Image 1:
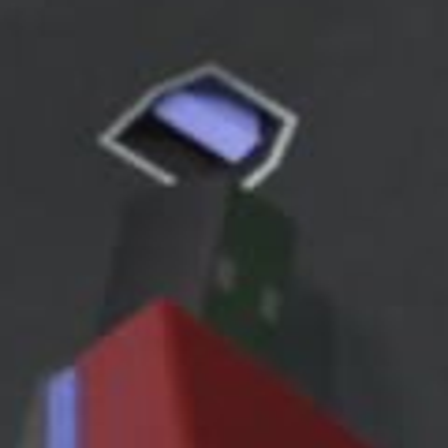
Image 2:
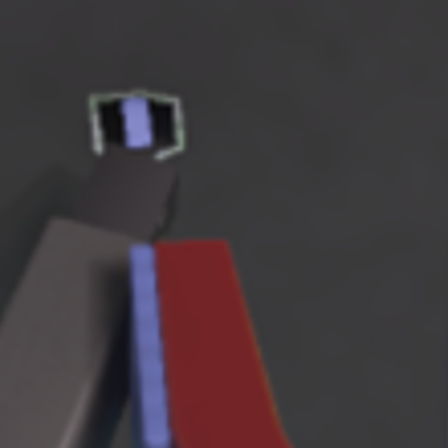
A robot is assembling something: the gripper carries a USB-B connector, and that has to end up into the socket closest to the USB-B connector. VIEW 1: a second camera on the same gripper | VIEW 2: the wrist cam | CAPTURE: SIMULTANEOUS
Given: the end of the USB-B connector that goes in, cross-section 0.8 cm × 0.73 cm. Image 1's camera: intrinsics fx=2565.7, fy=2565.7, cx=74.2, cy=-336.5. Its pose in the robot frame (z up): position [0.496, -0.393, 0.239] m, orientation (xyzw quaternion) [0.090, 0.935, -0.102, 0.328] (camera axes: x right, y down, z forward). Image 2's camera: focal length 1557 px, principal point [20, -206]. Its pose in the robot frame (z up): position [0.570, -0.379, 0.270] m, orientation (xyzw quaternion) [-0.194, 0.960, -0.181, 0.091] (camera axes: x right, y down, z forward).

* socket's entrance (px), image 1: [206, 135]
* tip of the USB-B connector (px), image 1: [221, 213]
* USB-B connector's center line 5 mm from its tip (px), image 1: [204, 291]
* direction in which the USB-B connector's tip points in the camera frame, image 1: [0.23, -0.73, 0.64]
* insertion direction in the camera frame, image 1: [0.00, -0.52, 0.85]
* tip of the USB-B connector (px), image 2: [142, 178]
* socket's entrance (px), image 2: [137, 128]
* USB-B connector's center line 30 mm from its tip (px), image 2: [30, 443]
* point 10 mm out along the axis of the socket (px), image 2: [144, 202]
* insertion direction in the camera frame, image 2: [0.00, -0.52, 0.85]
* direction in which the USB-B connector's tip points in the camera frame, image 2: [0.36, -0.53, 0.76]
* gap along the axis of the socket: 6.1 mm
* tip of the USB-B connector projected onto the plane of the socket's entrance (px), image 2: [138, 133]
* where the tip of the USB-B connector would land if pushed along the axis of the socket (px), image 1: [216, 141]
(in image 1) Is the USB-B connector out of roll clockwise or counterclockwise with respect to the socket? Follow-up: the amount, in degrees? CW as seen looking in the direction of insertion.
clockwise, 5 degrees
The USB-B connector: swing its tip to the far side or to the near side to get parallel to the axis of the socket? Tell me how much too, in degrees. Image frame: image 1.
far side, 16 degrees
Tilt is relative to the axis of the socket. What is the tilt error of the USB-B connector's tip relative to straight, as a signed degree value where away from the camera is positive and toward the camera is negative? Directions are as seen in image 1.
-16°
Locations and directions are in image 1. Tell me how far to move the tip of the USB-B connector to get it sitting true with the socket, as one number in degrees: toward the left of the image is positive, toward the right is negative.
14°
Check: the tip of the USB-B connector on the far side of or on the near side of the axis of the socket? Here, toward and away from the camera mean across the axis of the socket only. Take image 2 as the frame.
far side
